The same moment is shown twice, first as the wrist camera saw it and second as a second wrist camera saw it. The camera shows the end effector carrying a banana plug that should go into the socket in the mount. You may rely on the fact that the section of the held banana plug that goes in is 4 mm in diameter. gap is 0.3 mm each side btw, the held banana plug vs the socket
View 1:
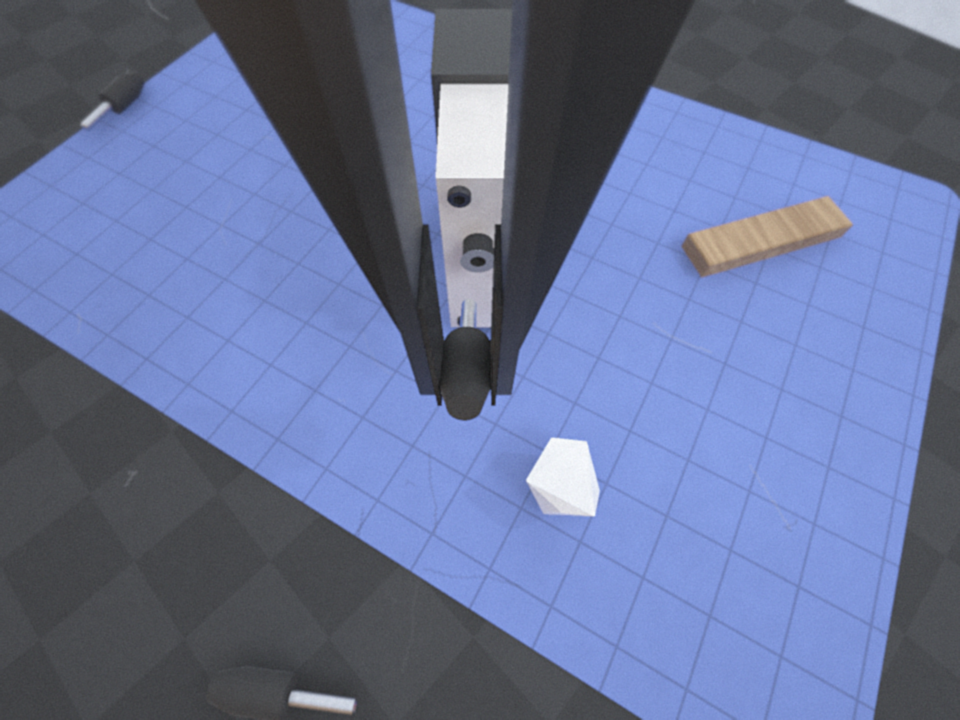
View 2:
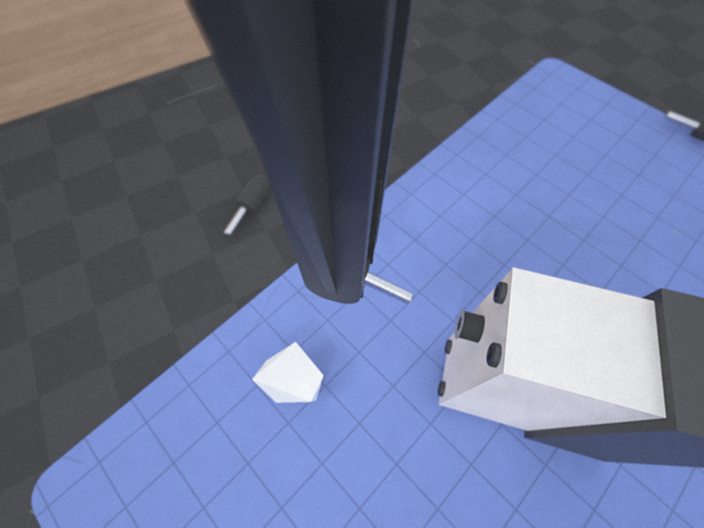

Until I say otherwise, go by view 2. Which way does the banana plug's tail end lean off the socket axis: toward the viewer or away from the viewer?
Toward
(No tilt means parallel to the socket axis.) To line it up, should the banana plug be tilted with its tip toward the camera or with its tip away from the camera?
Tilt it 23° with its tip toward the camera.
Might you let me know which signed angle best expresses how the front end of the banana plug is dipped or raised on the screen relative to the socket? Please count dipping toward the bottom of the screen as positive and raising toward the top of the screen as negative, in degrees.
+10°
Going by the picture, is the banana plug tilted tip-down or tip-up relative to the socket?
tip-down
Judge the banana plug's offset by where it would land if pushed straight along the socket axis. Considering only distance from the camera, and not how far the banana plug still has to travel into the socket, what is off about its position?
It is too close to the camera
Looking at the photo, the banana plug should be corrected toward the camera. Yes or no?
No
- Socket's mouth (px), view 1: (478, 261)
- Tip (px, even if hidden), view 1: (469, 304)
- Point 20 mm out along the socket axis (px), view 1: (477, 322)
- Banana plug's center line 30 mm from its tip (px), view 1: (465, 380)
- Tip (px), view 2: (409, 298)
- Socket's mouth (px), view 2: (459, 323)
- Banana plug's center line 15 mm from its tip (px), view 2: (369, 279)
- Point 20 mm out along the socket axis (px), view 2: (398, 307)
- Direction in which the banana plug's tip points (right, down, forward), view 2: [0.87, 0.42, 0.26]
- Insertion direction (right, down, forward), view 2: [0.96, 0.24, -0.12]
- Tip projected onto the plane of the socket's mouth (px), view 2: (464, 312)
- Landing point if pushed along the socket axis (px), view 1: (469, 251)
